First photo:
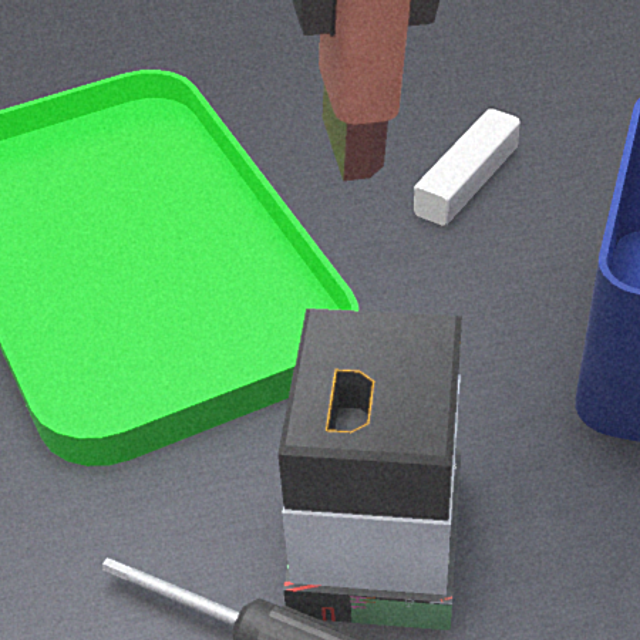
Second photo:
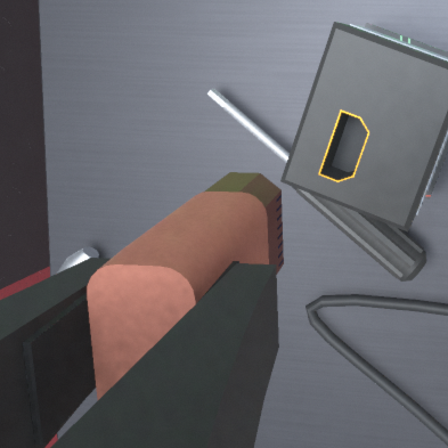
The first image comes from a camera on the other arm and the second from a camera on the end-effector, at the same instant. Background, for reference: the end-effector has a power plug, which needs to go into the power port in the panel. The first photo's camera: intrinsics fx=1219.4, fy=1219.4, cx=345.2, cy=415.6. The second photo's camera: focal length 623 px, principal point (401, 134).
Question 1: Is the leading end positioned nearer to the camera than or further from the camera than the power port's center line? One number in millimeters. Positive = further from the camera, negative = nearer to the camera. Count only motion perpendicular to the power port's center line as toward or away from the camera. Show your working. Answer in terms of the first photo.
The first photo: leading end at (354, 147), power port at (351, 400)
The second photo: leading end at (257, 226), power port at (345, 148)
Let g be the gap along the axis, d the offset away from the first photo's camera, and s the offset to the right in the first photo
s ≈ 2.9 mm
In the first photo it looks 57.3 mm out along the axis: 0.67 g + 0.74 d = 57.3
In the second photo it looks 22.8 mm out along the axis: 0.26 g - 0.68 d - 0.68 s = 22.8
Solving: g = 88.4 mm, d = -2.6 mm
=> -2.6
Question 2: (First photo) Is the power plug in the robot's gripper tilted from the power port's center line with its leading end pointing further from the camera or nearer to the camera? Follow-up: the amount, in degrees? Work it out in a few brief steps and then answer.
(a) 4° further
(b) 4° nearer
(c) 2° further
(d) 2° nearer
Leading end at (354, 147)
30 mm back along its center line: (361, 33)
If it were straight, that would be at (350, 28)
The difference has a component of 5.0 px nearer to the camera
At about 2.61 px/mm, that's 5.0 / 2.61 = 1.9 mm
Its back end leans asin(1.9 / 30) = 4° that way, so its leading end points further from the camera
=> a
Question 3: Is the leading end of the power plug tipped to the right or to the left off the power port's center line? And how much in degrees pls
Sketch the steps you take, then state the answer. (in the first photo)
Leading end at (354, 147)
30 mm back along its center line: (361, 33)
If it were straight, that would be at (350, 28)
The difference has a component of 11.0 px to the right
At about 4.82 px/mm, that's 11.0 / 4.82 = 2.3 mm
Its back end leans asin(2.3 / 30) = 4° that way, so its leading end points to the left
=> Left, 4°
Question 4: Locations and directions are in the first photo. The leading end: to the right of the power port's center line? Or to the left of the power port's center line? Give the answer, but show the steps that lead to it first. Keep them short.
Leading end at (354, 147), power port at (351, 400)
Gap along the axis ≈ 88.0 mm
Pushed straight in, it lands at (361, 406)
Its miss has a component of 10.5 px to the right
Scale that way ≈ 3.56 px/mm
Offset = 10.5 / 3.56 = 2.9 mm
=> Right
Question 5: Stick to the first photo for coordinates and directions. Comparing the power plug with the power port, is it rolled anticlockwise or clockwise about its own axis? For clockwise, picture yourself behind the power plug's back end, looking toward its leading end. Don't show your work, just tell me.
Anticlockwise
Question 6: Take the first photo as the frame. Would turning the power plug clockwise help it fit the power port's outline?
Yes.
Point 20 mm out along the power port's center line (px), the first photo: (349, 351)
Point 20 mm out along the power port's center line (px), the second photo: (330, 157)
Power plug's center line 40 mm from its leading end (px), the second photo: (169, 327)
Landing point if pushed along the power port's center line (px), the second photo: (352, 157)
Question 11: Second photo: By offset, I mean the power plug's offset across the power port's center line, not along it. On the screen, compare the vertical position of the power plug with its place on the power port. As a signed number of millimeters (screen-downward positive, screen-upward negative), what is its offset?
+2.9 mm
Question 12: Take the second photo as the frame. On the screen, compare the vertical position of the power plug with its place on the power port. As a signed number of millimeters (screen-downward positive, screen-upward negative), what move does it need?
-2.9 mm
